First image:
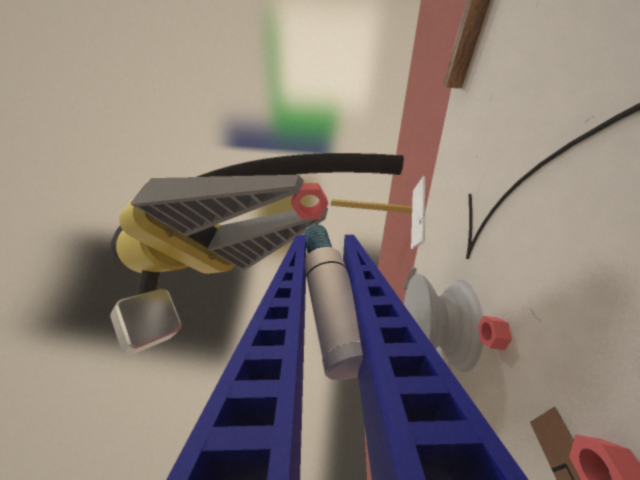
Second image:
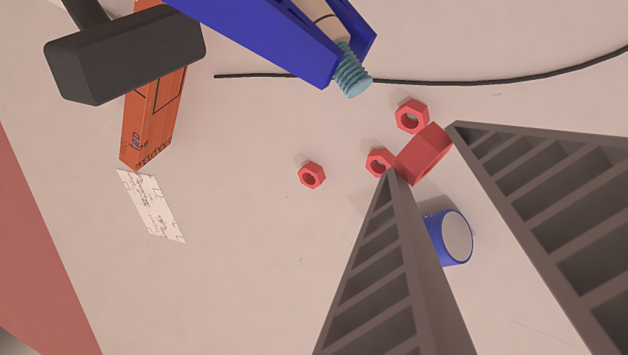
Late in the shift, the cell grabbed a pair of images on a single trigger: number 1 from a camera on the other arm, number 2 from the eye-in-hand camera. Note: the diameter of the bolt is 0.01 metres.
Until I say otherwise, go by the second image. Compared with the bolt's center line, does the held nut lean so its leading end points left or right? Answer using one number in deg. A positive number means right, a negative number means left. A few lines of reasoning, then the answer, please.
Leading end at (411, 144)
10 mm back along its center line: (437, 167)
If it were straight, that would be at (431, 172)
The difference has a component of 7.3 px right
At about 3.51 px/mm, that's 7.3 / 3.51 = 2.1 mm
Its rear end leans asin(2.1 / 10) = 12° that way, so its leading end points left
Answer: -12
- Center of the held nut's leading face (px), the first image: (309, 204)
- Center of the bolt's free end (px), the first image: (315, 232)
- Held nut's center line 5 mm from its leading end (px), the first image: (309, 200)
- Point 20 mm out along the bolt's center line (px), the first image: (307, 205)
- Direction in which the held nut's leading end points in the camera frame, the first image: [0.08, 0.55, -0.83]
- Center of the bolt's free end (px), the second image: (360, 89)
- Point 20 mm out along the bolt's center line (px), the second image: (398, 141)
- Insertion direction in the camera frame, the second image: [-0.55, -0.82, 0.19]
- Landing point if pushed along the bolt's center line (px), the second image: (367, 83)
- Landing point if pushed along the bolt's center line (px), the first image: (319, 236)
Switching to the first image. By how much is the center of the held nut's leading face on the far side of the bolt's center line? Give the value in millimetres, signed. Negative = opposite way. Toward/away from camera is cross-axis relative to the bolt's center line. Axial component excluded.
2.4
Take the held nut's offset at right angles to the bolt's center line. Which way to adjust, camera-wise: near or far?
Near.
